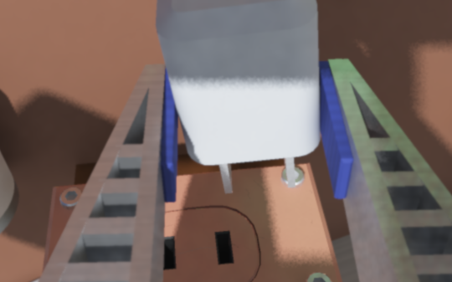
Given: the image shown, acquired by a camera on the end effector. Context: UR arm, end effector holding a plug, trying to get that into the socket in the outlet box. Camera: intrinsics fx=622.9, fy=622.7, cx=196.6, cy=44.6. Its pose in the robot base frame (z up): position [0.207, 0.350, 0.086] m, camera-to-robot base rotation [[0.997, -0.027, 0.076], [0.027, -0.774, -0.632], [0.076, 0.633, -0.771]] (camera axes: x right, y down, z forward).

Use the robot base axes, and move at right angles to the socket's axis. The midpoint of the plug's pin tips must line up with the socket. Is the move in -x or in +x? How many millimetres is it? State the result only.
-x, 14.3 mm
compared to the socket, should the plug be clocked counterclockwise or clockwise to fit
counterclockwise
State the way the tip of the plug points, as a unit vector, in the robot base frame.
[0.18, -0.98, -0.05]
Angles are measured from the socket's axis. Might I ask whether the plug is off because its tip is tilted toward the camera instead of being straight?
No
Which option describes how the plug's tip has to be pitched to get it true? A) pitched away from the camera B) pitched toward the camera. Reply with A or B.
B
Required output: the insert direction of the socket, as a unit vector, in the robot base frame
[0.08, -1.00, 0.00]
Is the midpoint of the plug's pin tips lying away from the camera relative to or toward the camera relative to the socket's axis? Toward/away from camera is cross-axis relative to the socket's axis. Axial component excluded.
Away
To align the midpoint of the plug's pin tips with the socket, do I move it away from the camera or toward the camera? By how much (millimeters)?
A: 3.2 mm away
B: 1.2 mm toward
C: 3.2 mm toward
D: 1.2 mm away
C
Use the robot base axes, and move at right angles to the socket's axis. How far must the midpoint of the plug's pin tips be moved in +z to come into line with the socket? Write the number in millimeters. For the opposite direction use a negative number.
2.1
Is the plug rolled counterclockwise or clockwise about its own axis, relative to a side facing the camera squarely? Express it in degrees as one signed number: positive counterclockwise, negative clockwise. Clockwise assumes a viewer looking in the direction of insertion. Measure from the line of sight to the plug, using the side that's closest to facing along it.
-2
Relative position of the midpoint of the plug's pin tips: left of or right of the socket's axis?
Right
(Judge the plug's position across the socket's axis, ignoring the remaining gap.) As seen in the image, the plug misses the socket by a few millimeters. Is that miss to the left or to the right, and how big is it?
To the right, 14.1 mm
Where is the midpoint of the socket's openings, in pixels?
(195, 250)
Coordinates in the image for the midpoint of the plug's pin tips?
(259, 178)
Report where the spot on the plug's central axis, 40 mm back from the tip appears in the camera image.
(239, 34)
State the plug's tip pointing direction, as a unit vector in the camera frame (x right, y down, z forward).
[0.15, 0.73, 0.67]
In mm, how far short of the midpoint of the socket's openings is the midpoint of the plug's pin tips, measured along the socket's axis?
20.6 mm
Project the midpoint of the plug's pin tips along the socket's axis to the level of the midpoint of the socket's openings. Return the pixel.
(258, 235)
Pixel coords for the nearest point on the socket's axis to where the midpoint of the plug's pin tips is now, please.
(190, 193)
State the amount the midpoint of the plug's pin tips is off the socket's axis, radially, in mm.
14.4 mm
